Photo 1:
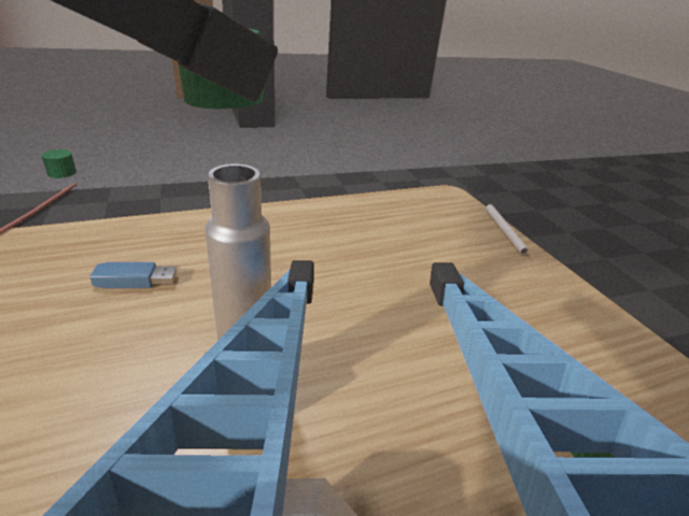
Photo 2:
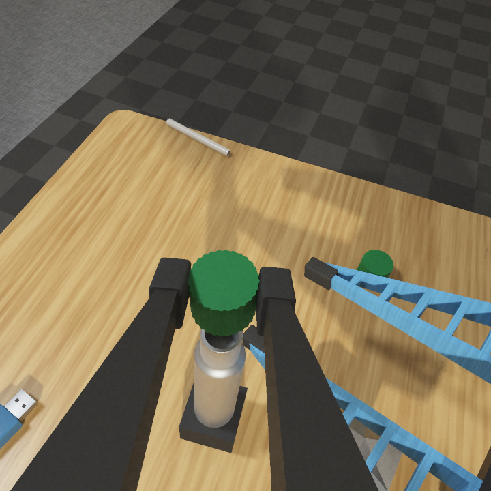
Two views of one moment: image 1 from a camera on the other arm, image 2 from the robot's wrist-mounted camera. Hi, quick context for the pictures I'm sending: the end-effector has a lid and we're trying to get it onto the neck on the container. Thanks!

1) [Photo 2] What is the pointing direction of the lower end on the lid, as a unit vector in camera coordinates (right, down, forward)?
[-0.04, 0.59, 0.81]
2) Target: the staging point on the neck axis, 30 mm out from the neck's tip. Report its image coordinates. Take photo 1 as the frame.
(227, 70)
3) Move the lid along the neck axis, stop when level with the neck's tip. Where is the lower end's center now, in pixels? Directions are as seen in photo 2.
(220, 335)
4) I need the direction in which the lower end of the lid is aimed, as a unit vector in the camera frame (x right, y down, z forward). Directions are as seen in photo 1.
[-0.03, 0.85, 0.53]
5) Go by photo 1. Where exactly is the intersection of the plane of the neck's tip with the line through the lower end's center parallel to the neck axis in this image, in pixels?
(230, 173)
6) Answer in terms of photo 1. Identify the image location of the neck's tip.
(234, 173)
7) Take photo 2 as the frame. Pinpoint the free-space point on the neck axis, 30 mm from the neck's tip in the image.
(226, 290)
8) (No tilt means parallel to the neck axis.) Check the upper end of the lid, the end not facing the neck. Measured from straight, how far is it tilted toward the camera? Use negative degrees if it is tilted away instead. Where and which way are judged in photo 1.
-1.8°
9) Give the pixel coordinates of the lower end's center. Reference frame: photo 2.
(223, 306)
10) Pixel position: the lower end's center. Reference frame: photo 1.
(224, 99)
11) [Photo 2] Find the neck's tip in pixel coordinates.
(221, 332)
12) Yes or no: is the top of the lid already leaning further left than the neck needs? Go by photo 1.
yes
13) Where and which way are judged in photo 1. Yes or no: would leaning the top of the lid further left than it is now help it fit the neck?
no
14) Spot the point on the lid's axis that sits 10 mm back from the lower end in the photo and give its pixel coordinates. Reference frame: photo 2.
(223, 290)
